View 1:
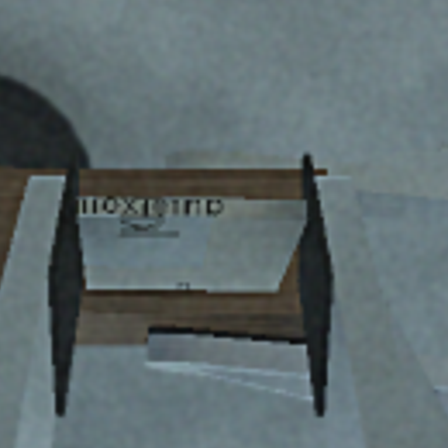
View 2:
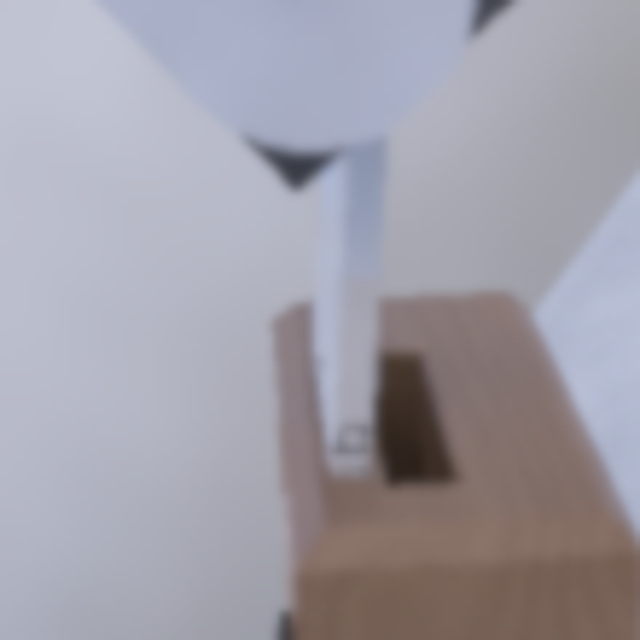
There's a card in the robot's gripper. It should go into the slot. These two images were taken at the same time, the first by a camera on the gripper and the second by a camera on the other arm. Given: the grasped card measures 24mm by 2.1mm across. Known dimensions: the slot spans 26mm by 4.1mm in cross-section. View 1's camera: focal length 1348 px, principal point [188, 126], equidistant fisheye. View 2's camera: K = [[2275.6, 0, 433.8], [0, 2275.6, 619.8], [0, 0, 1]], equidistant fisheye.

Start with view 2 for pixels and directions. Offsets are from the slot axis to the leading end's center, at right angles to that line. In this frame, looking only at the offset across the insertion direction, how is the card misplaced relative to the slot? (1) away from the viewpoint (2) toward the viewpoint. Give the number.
2
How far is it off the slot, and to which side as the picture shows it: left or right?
4.0 mm to the left
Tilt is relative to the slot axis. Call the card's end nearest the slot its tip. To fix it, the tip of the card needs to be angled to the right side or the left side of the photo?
It needs to be angled to the right side.
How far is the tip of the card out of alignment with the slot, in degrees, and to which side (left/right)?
5 degrees, left
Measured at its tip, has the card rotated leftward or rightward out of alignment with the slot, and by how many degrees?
Leftward, 5°
